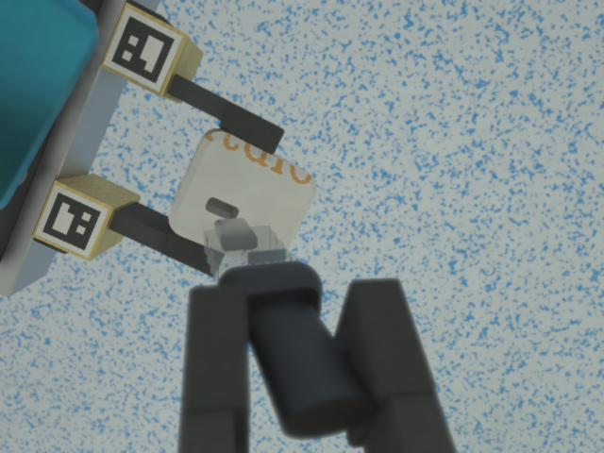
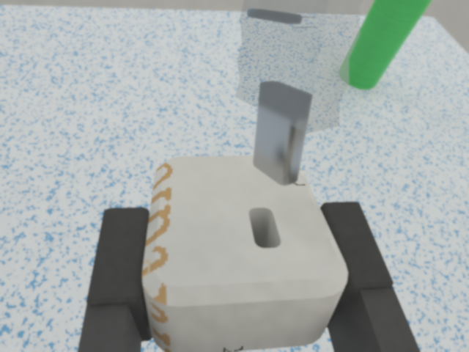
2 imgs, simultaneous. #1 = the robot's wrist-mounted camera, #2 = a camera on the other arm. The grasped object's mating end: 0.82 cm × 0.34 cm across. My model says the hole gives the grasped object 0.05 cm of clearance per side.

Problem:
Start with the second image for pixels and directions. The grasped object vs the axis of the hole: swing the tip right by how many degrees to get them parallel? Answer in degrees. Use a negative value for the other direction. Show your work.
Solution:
Tip at (274, 172)
20 mm back along its center line: (292, 31)
If it were straight, that would be at (298, 36)
The difference has a component of 6.2 px left
At about 8.38 px/mm, that's 6.2 / 8.38 = 0.7 mm
Its rear end leans asin(0.7 / 20) = 2° that way, so its tip points right
Final answer: -2

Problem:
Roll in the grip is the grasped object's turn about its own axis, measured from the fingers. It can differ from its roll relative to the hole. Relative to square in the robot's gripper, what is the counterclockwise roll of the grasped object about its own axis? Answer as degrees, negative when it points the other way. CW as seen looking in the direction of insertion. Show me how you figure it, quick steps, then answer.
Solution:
Across its tip, its midline runs from (266, 174) to (282, 170)
Square in the fingers, that would run from (266, 175) to (282, 170)
So it's rolled about 0°
Final answer: 0

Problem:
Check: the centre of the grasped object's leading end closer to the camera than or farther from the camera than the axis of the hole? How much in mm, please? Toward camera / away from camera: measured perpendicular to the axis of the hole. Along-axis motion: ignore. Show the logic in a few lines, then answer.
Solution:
The second image: tip at (274, 172), hole at (264, 226)
The first image: tip at (230, 224), hole at (222, 209)
Let g be the gap along the axis, d the offset away from the second image's camera, and s the offset to the right in the second image
s ≈ 0.1 mm
In the second image it looks 8.3 mm out along the axis: 0.7 g + 0.71 d = 8.3
In the first image it looks 1.3 mm across the axis (right is positive): 0.62 d - 0.78 s = 1.3
Solving: g = 9.6 mm, d = 2.2 mm
Final answer: 2.2 mm farther

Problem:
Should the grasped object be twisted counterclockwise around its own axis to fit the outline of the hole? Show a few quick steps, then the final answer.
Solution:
Across its tip, its midline runs from (266, 174) to (282, 170)
Matched to the hole, that would run from (264, 172) to (284, 172)
So it's rolled about 26° counterclockwise
Final answer: no

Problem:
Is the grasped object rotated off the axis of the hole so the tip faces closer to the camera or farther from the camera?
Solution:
closer
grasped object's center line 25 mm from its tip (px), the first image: (251, 265)
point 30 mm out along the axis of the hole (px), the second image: (296, 37)
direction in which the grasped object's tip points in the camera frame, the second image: [-0.05, 0.87, 0.49]
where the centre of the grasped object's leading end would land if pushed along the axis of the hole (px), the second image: (266, 217)
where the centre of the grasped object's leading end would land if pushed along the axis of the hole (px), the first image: (228, 215)

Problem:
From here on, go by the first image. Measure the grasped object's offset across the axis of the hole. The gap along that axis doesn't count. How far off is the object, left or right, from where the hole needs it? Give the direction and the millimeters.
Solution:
1.5 mm right

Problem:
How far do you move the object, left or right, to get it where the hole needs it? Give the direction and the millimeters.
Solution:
1.5 mm left
